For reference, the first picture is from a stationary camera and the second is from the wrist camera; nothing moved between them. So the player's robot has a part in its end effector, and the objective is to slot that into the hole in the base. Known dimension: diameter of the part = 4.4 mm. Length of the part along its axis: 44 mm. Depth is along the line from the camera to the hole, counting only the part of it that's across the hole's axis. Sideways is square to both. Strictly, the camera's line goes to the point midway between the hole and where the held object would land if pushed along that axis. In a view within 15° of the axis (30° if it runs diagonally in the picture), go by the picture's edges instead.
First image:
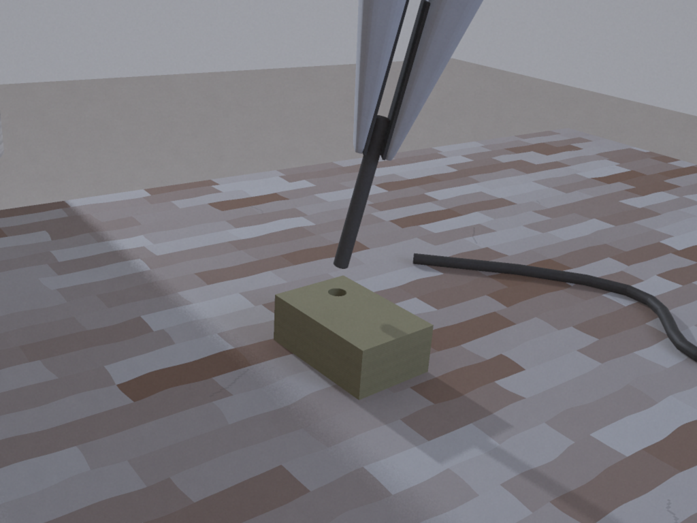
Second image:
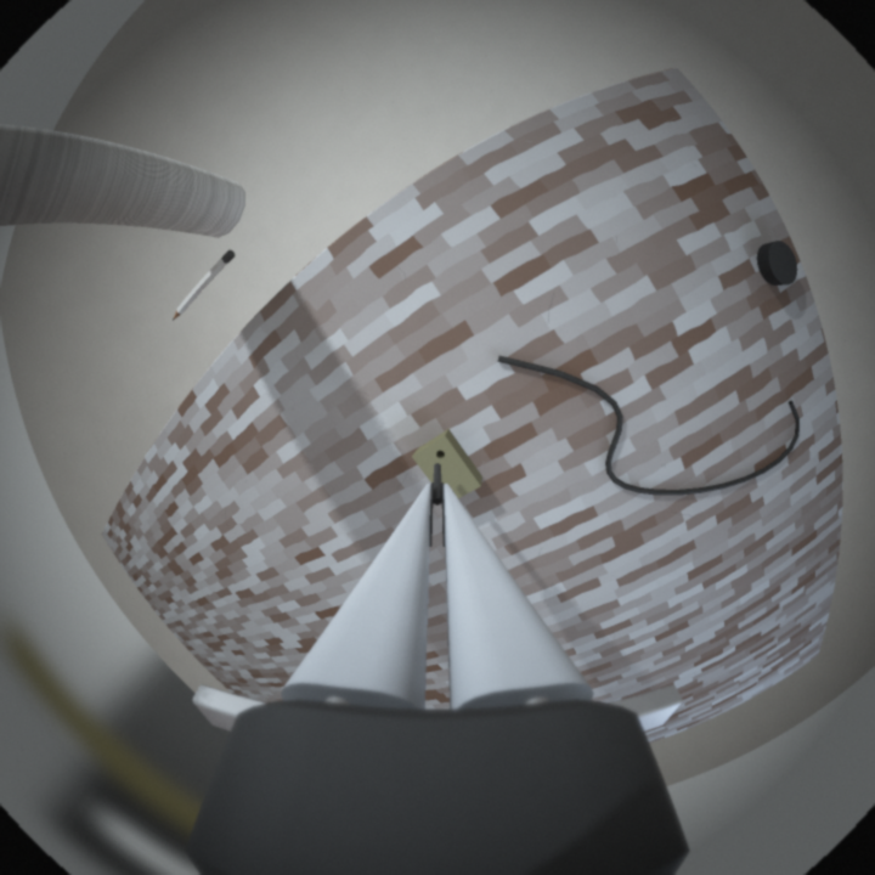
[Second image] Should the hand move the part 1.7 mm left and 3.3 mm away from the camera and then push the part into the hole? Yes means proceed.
No. That move goes the wrong way. Swing the part's tail end 10° left and 5° away from the camera, pivoting on its tip. Move the part 1.7 mm left and 3.3 mm towards the camera. Then guide it straight in.
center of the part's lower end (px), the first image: (340, 266)
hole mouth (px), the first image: (337, 292)
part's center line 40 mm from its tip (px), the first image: (378, 130)
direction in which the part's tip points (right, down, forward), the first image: [-0.26, 0.90, 0.36]
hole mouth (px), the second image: (440, 454)
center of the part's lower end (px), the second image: (437, 466)
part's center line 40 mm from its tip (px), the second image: (437, 498)
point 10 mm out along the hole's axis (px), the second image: (437, 460)
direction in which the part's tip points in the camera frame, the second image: [0.00, -0.30, 0.95]
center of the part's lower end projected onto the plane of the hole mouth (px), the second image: (440, 460)
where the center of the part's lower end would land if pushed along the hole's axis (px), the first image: (338, 297)
